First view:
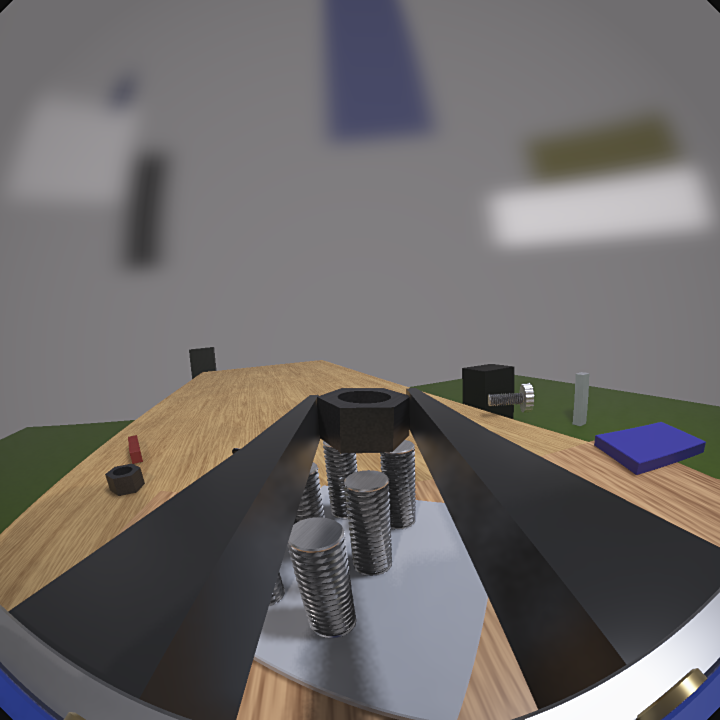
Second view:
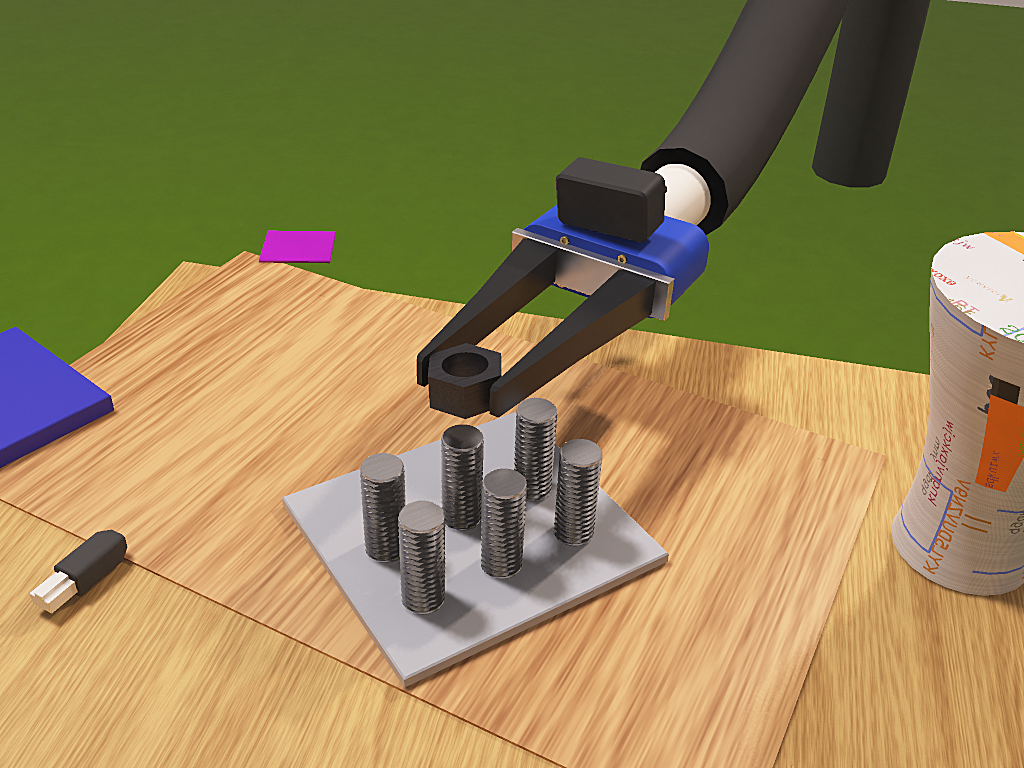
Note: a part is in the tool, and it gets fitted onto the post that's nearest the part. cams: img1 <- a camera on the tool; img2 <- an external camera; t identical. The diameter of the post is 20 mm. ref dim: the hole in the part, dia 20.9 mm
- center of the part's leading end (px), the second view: (466, 396)
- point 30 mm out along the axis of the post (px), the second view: (463, 384)
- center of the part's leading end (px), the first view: (364, 437)
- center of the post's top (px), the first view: (366, 479)

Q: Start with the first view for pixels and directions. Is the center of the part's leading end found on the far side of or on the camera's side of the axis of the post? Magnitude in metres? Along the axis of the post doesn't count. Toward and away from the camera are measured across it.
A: camera's side, 0.0035 m

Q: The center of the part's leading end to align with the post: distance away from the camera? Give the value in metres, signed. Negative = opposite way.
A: 0.0035
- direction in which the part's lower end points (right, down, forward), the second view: [0.02, 0.84, 0.54]
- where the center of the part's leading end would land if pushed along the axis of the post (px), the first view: (367, 482)
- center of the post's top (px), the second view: (462, 436)
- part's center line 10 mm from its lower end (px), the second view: (465, 377)
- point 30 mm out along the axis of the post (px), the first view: (361, 413)
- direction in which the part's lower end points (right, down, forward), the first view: [0.00, 0.99, 0.12]
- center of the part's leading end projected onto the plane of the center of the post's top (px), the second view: (466, 432)
